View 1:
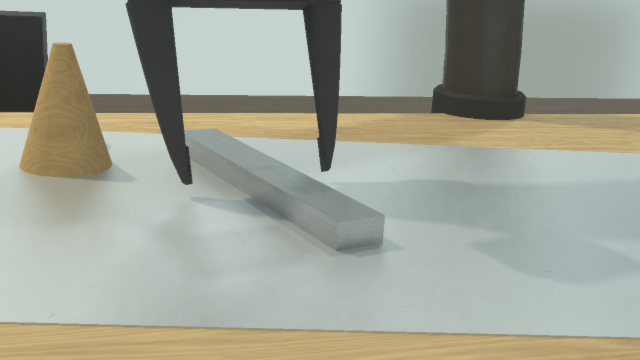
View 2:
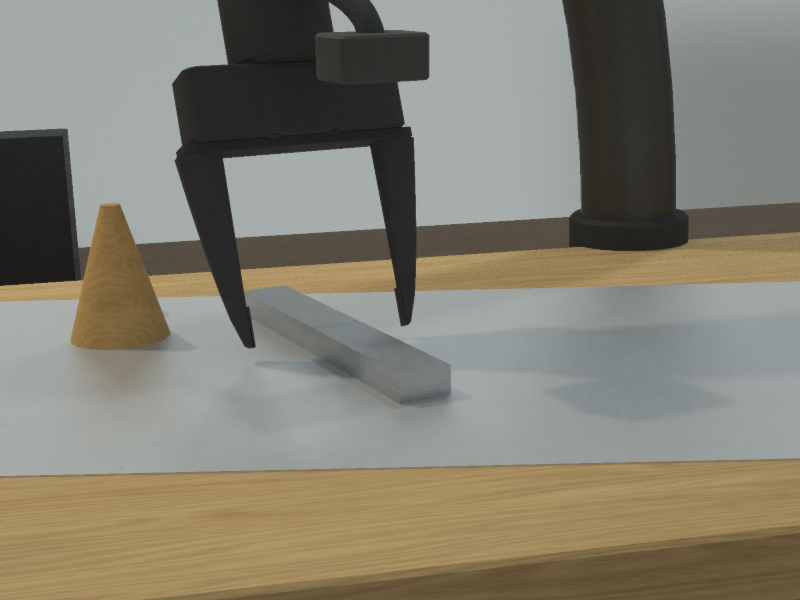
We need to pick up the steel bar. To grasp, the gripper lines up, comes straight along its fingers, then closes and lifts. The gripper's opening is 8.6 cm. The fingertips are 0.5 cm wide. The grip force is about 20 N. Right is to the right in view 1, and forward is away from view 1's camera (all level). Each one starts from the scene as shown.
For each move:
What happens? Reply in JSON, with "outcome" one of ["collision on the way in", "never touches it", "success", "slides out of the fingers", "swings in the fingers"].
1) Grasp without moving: {"outcome": "success"}
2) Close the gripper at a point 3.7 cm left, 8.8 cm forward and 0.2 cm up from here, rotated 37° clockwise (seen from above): {"outcome": "slides out of the fingers"}
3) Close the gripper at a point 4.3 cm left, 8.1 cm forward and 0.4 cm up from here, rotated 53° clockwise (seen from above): {"outcome": "slides out of the fingers"}
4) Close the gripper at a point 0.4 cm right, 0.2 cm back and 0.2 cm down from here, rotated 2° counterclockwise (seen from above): {"outcome": "success"}
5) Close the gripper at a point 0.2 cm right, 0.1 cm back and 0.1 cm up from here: {"outcome": "success"}
